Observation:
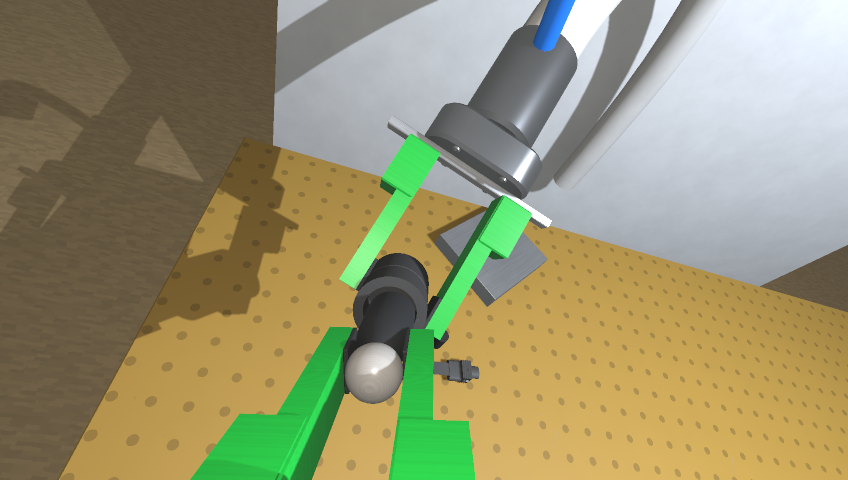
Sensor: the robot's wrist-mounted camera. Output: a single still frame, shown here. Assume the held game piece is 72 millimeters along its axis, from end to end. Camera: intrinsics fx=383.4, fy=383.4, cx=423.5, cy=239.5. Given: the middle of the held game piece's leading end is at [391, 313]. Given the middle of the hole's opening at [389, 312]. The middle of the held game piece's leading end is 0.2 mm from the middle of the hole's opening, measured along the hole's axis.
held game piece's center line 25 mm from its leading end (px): [385, 333]
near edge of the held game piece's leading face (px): [397, 292]
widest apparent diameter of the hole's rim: 54 px
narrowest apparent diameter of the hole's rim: 50 px
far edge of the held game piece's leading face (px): [385, 333]
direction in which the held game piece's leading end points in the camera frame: [0.04, -0.23, 0.97]
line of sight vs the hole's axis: 25°
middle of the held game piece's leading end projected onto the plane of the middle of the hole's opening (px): [391, 313]
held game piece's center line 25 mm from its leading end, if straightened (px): [385, 333]

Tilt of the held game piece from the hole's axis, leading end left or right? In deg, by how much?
0°
